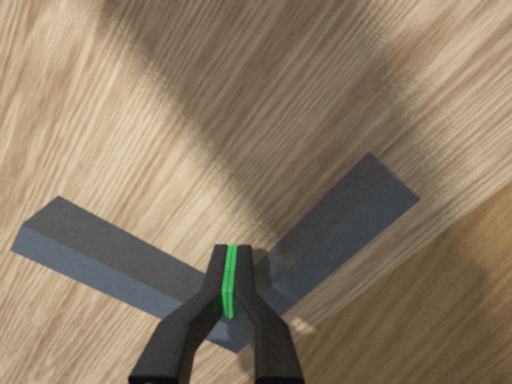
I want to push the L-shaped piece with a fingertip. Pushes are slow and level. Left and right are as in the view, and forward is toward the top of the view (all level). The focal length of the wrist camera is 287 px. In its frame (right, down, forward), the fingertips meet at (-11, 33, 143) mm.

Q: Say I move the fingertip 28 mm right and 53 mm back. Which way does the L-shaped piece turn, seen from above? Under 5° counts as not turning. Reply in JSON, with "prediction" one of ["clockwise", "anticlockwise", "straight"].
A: {"prediction": "clockwise"}

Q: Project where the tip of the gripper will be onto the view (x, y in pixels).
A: (283, 326)

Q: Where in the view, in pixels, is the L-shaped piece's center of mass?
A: (223, 267)

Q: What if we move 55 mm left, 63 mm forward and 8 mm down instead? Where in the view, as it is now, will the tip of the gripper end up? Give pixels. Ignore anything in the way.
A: (96, 128)

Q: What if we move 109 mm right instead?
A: (452, 258)
